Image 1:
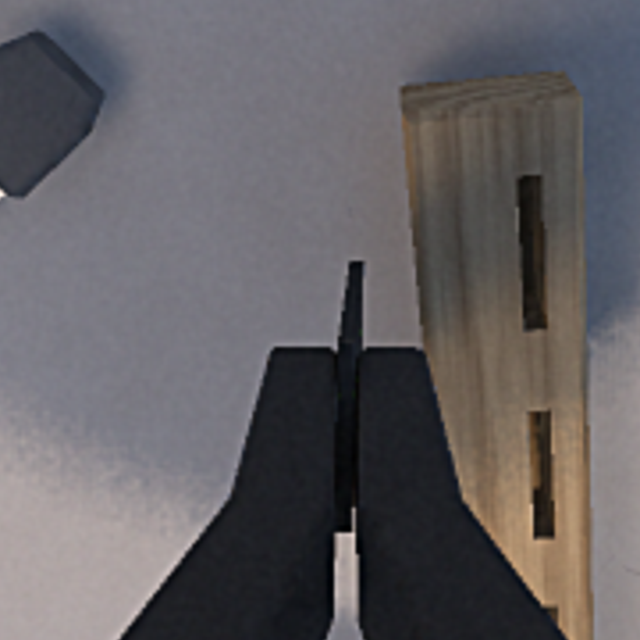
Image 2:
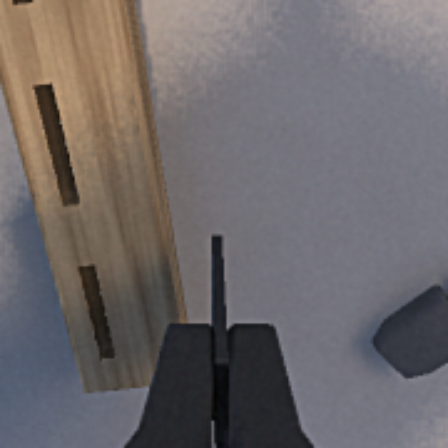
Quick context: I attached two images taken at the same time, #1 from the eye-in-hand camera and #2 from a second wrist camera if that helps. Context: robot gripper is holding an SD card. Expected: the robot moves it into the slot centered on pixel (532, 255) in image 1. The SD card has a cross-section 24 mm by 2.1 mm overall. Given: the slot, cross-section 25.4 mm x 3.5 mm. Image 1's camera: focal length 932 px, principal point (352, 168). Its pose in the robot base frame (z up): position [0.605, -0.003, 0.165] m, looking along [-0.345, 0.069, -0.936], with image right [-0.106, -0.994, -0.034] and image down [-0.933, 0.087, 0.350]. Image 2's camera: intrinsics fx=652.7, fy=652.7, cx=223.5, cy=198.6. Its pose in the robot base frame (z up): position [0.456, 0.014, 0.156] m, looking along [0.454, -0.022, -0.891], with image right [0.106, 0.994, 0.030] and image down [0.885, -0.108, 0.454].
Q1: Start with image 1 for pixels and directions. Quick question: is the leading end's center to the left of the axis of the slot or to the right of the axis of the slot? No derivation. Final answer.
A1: left
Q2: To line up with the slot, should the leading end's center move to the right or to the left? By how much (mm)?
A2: right, 28 mm
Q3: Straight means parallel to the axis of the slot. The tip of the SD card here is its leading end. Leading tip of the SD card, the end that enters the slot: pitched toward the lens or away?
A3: Away
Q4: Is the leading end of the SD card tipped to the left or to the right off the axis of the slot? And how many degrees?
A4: left, 1°
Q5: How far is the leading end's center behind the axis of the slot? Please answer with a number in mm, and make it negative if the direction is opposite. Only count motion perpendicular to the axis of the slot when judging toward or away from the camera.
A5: 8
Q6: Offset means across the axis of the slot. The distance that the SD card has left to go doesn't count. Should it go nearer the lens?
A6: Yes
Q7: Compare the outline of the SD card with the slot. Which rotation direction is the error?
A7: Clockwise
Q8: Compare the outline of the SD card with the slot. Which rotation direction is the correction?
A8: Counterclockwise
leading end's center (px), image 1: (355, 338)
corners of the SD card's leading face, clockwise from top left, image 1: (349, 261), (363, 261), (361, 413), (347, 413)
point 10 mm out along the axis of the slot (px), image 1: (543, 287)
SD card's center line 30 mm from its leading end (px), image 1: (346, 432)
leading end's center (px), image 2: (216, 278)
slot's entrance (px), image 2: (97, 314)
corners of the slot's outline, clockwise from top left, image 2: (78, 267), (94, 265), (116, 358), (100, 359)
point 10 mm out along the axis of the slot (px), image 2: (91, 344)
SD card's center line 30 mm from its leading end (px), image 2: (221, 399)
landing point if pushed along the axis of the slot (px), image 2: (216, 267)
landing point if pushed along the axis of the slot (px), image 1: (356, 323)
